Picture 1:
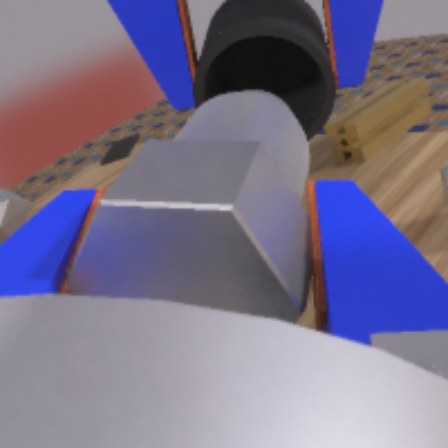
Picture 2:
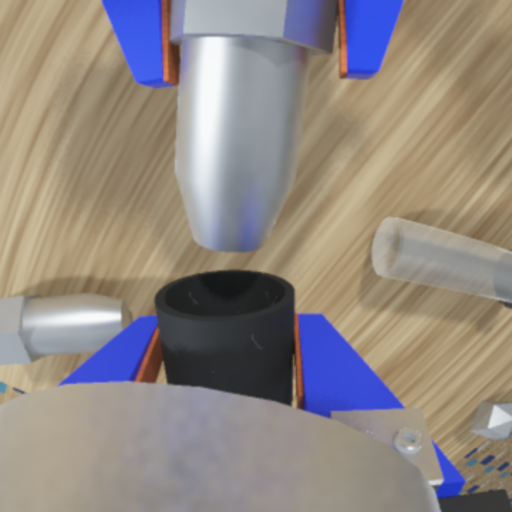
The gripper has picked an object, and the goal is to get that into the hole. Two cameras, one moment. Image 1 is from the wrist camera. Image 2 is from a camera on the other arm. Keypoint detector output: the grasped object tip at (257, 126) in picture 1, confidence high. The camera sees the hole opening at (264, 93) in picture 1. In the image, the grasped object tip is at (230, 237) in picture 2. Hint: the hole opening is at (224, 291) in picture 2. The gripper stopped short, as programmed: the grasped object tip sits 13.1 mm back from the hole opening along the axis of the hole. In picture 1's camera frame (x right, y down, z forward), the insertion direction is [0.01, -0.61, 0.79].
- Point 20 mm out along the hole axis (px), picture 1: (263, 131)
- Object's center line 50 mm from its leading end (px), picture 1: (205, 239)
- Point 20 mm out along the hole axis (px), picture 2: (220, 212)
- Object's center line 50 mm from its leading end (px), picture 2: (249, 26)
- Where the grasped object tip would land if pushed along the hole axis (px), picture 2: (232, 288)
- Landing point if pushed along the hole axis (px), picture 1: (258, 102)

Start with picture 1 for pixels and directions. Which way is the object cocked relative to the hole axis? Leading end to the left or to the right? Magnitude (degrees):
Right, 8.7°

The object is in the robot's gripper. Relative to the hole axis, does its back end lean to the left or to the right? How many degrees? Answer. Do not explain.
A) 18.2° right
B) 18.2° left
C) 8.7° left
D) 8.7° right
C

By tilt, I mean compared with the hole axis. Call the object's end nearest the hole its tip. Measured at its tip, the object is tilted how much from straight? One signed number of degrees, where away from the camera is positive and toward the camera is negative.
+6.4°

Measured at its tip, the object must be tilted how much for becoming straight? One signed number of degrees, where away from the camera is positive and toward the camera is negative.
-6.4°

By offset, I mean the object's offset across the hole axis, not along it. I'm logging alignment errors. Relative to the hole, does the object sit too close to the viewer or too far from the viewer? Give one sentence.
It sits too far from the viewer.

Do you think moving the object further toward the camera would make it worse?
No

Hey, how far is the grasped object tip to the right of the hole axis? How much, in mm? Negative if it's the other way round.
-1

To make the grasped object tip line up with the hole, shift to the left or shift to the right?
Right
